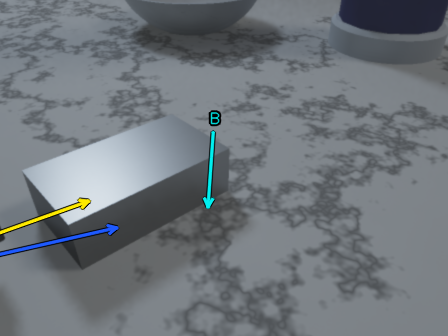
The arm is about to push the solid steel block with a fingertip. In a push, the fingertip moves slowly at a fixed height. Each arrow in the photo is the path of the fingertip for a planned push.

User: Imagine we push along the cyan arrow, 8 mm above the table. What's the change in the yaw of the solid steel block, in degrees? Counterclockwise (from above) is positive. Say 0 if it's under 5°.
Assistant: -32
